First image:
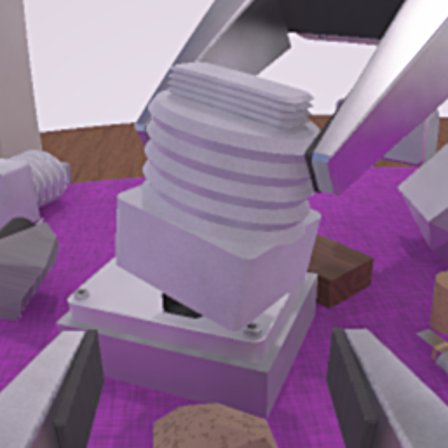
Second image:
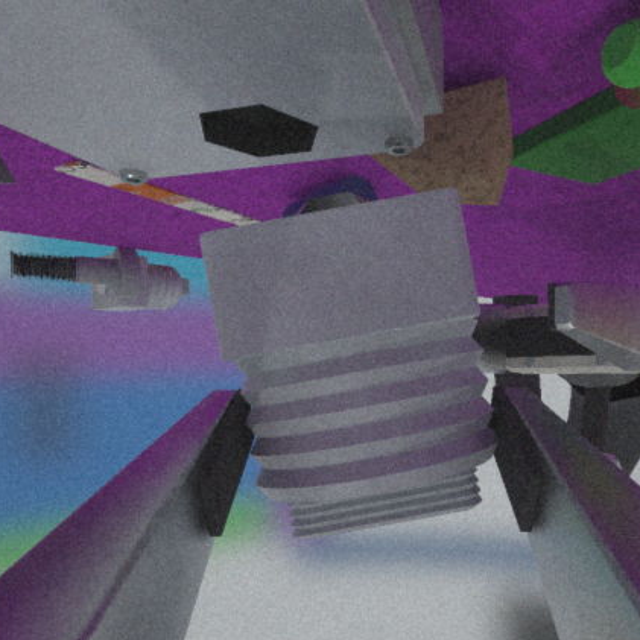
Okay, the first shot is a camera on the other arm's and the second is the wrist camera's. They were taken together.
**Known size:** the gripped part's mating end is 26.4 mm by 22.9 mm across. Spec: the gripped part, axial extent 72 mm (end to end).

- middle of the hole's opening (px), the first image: (192, 299)
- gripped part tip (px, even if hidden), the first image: (209, 288)
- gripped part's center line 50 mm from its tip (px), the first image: (229, 150)
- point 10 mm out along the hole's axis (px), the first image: (191, 276)
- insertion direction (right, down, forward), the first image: [0.03, 0.85, 0.53]
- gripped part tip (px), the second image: (332, 207)
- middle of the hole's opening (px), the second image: (260, 134)
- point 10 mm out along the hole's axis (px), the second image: (260, 181)
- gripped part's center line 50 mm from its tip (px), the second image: (370, 419)
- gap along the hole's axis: 13.5 mm
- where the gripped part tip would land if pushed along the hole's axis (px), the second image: (331, 148)
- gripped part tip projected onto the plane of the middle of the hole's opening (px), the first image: (210, 321)
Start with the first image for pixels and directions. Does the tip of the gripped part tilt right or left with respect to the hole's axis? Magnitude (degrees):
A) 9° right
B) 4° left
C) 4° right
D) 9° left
D
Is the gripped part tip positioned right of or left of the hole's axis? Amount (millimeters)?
right, 6.0 mm
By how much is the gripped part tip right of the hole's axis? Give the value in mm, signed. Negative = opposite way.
6.0
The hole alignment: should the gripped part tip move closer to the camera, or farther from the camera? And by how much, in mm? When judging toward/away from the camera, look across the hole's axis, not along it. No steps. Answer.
farther, 15.4 mm
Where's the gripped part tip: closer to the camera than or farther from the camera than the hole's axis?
closer
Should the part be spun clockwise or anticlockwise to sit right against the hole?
anticlockwise
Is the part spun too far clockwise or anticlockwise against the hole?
clockwise
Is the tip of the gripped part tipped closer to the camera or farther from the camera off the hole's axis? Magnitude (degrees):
farther, 4°
